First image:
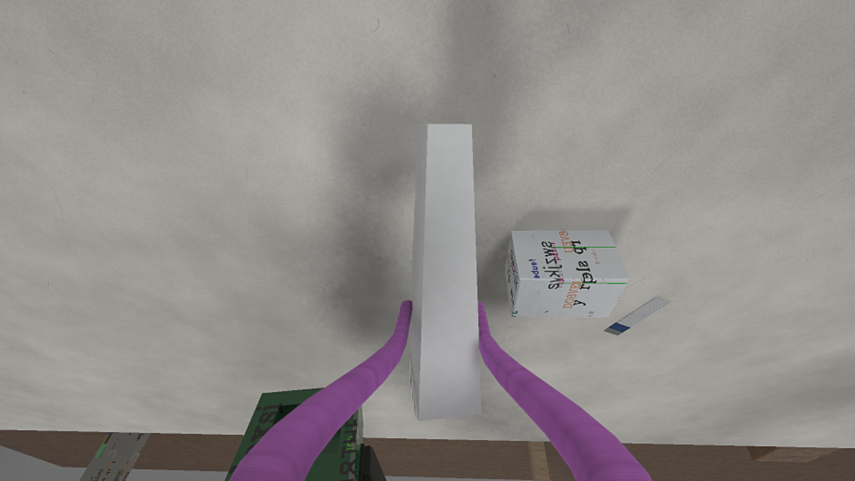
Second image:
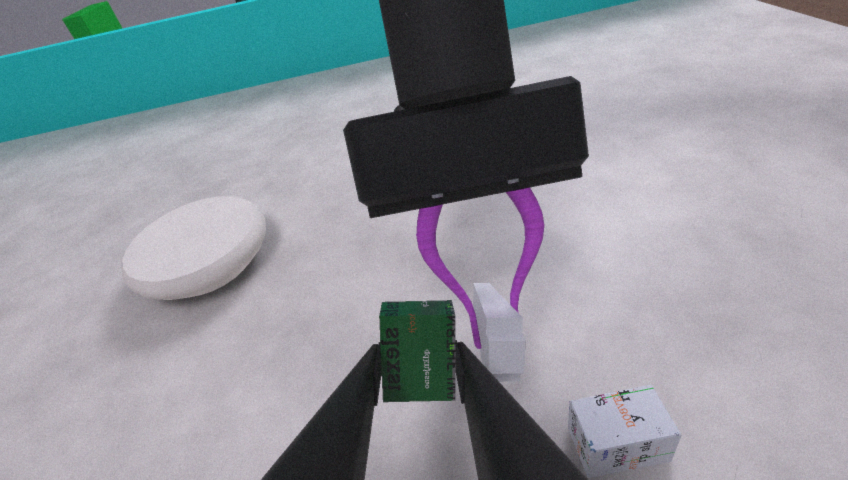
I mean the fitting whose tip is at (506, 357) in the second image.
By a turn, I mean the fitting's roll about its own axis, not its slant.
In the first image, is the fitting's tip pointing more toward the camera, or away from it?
away

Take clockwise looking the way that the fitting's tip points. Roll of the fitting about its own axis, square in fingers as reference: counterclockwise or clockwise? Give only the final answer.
counterclockwise
